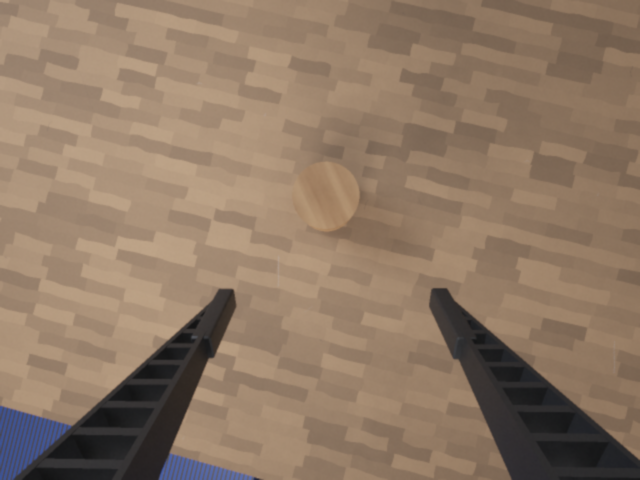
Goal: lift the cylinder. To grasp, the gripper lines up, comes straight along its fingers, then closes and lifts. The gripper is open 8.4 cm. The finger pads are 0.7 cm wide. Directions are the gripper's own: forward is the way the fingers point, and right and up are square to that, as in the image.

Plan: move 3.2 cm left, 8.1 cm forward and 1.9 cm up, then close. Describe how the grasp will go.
A finger hits the cylinder on the way in.

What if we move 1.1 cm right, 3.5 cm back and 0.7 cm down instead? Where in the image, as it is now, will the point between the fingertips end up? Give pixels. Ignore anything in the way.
(364, 372)

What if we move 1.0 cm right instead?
(353, 297)
